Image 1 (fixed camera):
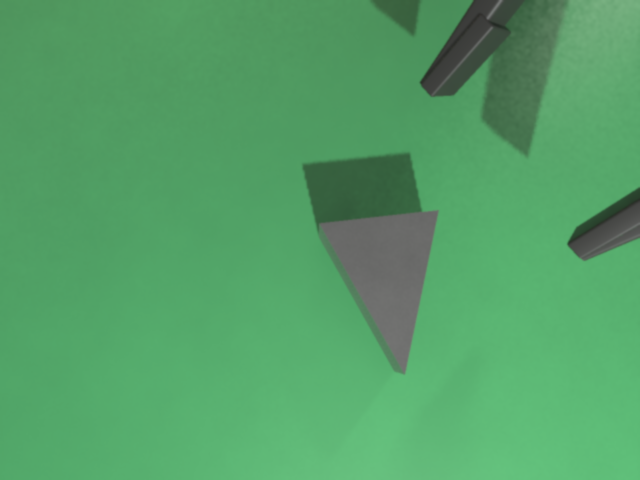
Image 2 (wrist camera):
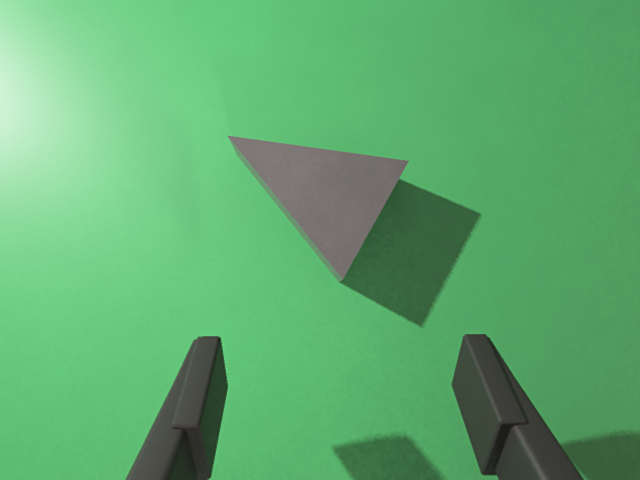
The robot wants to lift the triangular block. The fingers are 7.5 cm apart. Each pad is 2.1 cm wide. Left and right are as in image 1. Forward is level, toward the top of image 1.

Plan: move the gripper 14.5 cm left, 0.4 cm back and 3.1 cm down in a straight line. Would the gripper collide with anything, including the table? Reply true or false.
true
